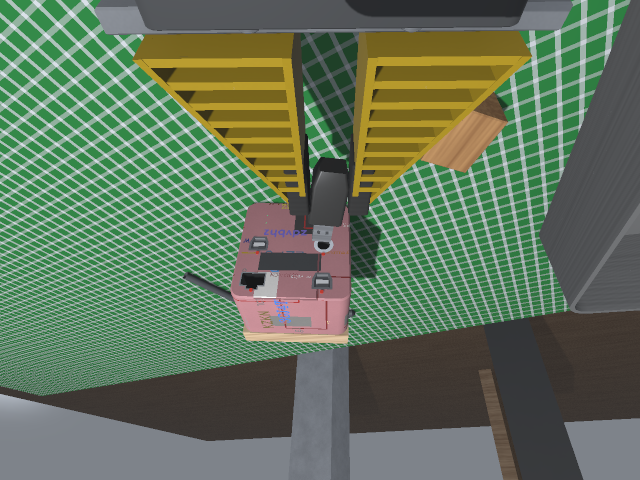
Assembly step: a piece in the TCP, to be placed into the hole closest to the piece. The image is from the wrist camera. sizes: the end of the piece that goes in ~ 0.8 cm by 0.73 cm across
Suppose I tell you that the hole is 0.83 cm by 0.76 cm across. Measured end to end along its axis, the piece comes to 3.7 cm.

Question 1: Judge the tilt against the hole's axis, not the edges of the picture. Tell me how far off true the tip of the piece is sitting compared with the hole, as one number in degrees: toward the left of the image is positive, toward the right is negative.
8°
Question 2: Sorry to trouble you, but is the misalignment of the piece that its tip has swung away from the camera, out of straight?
No
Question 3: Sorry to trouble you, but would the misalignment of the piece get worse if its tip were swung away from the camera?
No
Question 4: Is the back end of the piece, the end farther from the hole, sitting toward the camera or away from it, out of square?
Away from it
